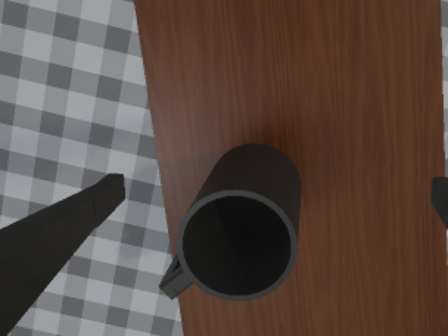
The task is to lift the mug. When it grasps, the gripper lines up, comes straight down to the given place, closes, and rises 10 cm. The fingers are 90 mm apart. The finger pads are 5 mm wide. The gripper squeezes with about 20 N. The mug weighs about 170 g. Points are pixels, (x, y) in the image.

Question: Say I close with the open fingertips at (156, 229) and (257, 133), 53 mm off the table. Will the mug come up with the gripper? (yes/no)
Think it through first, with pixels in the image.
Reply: Way in: clear.
The fingers overlap it by 29 mm from their tips.
They only catch its edge, so the first finger pushes it aside.
Answer: no
